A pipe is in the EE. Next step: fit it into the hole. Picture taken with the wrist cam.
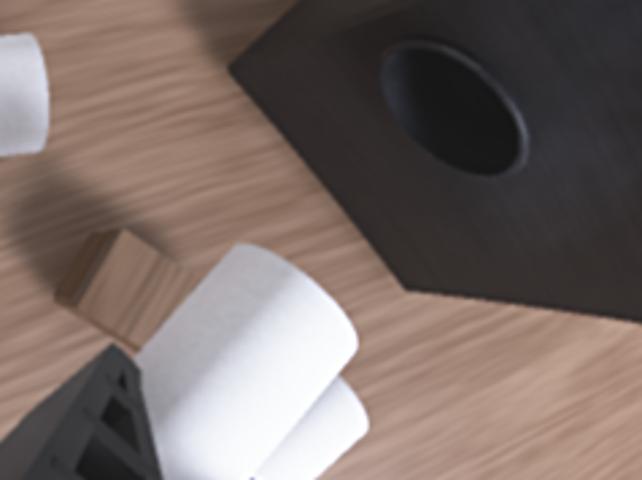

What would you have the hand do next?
It's lined up and straight, so guide it straight in.
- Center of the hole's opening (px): (448, 114)
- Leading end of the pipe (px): (292, 300)
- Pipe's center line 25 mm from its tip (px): (173, 438)
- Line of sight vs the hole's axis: 54 deg
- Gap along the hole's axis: 40.6 mm
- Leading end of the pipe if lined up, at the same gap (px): (289, 296)
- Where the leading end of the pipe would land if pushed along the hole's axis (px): (451, 117)
